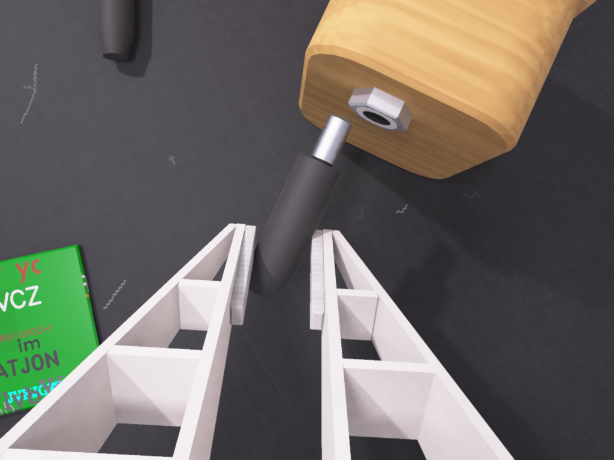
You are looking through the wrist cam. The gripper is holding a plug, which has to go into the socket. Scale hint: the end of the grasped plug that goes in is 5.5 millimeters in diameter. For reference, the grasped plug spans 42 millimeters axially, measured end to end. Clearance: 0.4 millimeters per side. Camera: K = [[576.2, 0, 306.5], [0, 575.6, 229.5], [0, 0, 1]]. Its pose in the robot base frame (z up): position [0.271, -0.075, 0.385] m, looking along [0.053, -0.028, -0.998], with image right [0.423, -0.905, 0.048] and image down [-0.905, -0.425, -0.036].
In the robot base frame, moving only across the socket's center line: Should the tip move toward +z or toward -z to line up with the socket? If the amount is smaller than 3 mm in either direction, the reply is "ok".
+z
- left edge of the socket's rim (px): (362, 111)

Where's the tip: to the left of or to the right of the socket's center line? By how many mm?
6.7 mm left

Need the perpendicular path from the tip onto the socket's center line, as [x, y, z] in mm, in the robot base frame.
[0.0, -6.5, 5.0]

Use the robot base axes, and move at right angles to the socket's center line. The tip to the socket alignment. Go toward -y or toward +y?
-y

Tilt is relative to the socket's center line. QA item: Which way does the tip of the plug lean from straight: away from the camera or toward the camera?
The tip leans 5° toward the camera.

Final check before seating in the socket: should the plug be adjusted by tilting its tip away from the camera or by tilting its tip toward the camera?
It should be adjusted by tilting its tip 5° away from the camera.
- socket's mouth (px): (376, 118)
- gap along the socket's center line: 1.7 mm

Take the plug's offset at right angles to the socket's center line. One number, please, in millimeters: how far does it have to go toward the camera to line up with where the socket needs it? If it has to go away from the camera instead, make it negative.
+4.8 mm
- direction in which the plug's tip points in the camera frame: [0.42, -0.91, -0.03]
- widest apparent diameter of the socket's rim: 30 px
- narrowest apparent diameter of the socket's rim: 8 px
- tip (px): (342, 117)
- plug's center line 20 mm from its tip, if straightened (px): (302, 201)

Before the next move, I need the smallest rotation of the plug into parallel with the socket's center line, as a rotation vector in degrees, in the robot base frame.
[0, 5, 0]
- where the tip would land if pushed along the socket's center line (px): (345, 110)
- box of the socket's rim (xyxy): [362, 110, 390, 125]
